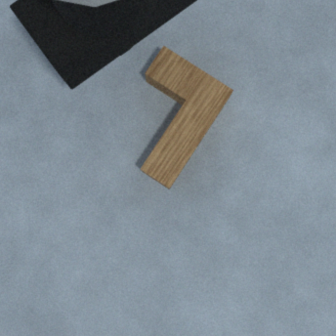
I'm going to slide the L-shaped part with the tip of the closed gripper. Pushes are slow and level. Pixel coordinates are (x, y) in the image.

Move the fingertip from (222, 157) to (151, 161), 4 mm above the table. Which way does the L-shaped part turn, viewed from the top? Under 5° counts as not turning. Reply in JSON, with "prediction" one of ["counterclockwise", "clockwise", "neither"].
{"prediction": "clockwise"}
